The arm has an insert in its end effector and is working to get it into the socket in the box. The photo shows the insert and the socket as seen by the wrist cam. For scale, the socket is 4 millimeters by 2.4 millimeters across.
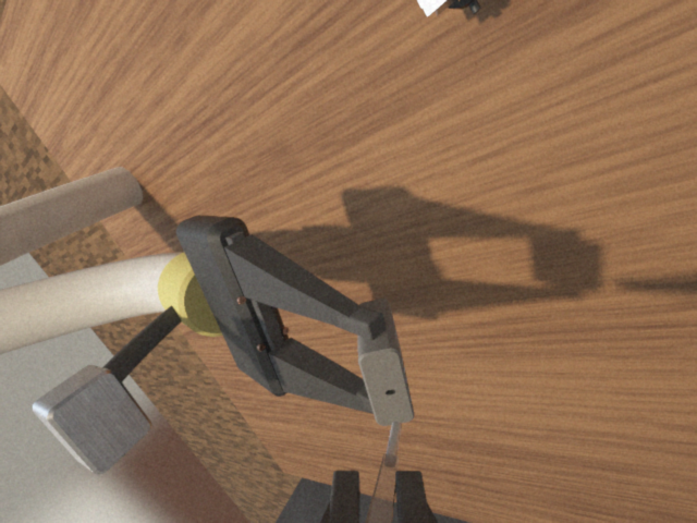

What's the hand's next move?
Tilt the insert's rear end 14.1 degrees to the right and 4.9 degrees away from the viewer, pivoting on its tip. Turn it 9.0 degrees anticlockwise, as seen from its rear end. Shift the insert 0.8 mm to the left and 5.4 mm toward the viewer. Then push it straight in.
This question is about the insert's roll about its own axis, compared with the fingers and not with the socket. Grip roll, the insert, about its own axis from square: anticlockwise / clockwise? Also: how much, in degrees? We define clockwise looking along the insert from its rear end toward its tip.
Unclear from this view: somewhere between 28.0 degrees clockwise and 6.0 degrees anticlockwise. I'd look again from closer, or from another side.
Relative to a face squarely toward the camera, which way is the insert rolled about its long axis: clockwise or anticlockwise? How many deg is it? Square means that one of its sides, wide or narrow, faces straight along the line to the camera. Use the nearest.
Hard to tell from this view: somewhere between 17.0 degrees clockwise and 18.0 degrees anticlockwise. A closer look or another angle would help.
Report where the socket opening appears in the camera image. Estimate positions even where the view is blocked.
(390, 392)
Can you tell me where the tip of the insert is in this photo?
(397, 424)
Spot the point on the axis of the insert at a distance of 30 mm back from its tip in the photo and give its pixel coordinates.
(383, 501)
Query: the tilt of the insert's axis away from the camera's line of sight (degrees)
44.5 degrees
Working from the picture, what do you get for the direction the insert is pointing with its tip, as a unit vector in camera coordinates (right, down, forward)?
[0.26, -0.33, 0.91]
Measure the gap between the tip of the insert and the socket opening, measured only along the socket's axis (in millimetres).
10.3 mm
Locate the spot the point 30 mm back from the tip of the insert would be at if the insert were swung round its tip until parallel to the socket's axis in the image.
(409, 508)
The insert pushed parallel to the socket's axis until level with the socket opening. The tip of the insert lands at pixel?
(394, 402)
